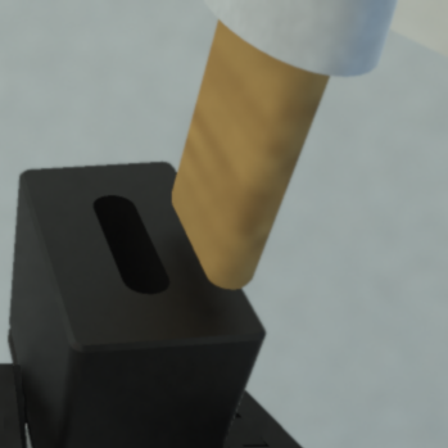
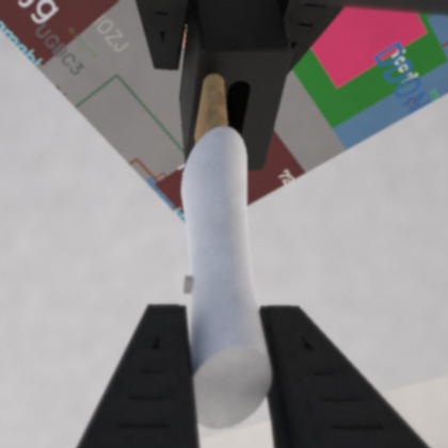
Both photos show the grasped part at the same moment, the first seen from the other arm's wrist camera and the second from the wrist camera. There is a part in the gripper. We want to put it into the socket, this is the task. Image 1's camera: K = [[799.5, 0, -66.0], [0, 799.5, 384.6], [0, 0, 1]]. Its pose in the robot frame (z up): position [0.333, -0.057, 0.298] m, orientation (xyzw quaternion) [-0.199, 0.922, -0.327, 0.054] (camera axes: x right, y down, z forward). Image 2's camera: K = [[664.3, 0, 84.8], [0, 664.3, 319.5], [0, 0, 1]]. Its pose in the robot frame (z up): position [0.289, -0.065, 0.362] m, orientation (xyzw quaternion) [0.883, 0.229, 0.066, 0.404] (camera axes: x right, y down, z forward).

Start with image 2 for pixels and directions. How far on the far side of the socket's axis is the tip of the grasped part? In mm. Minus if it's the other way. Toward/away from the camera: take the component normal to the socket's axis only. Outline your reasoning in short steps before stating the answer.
Image 2: tip at x=208, y=107, socket at x=234, y=116
Image 1: tip at x=208, y=238, socket at x=129, y=241
Let g be the gap along the axis, d the offset away from image 2's camera, and s the offset to the right in image 2
s ≈ -4.3 mm
In image 2 it looks -2.4 mm out along the axis: 0.61 g + 0.79 d + 0.02 s = -2.4
In image 1 it looks 1.2 mm out along the axis: 0.82 g + 0.46 d - 0.33 s = 1.2
Solving: g = 2.4 mm, d = -4.8 mm
So: -4.8

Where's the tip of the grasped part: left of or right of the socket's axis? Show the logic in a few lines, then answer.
Tip at x=208, y=107, socket at x=234, y=116
Gap along the axis ≈ 2.5 mm
Pushed straight in, it lands at x=207, y=99
Its miss has a component of 24.3 px left
Scale that way ≈ 5.69 px/mm
Offset = 24.3 / 5.69 = 4.3 mm
So: Left

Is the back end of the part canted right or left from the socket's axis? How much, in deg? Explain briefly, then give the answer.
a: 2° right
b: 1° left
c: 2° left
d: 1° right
Tip at x=208, y=107
50 mm back along its center line: x=224, y=340
If it were straight, that would be at x=238, y=340
The difference has a component of 13.6 px left
At about 7.68 px/mm, that's 13.6 / 7.68 = 1.8 mm
Its back end leans asin(1.8 / 50) = 2° that way, so its tip points right
So: c
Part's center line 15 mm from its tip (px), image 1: x=264, y=61
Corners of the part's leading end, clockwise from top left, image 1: x=168, y=195, x=203, y=194, x=253, y=288, x=212, y=288
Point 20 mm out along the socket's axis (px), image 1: x=174, y=8
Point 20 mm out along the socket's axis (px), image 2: x=246, y=191
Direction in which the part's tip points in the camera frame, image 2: [0.07, -0.81, 0.59]
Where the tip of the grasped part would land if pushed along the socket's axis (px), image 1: x=201, y=262

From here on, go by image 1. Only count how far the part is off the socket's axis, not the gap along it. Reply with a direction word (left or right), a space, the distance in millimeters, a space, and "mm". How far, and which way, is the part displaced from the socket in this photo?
right 6.4 mm

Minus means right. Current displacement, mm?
-6.4 mm

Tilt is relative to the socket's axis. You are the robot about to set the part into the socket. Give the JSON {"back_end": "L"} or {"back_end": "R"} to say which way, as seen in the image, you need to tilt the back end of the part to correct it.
{"back_end": "L"}

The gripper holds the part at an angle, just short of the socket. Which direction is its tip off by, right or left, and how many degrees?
Left, 2 degrees

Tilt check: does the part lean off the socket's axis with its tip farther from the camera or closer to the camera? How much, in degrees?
Closer, 1°
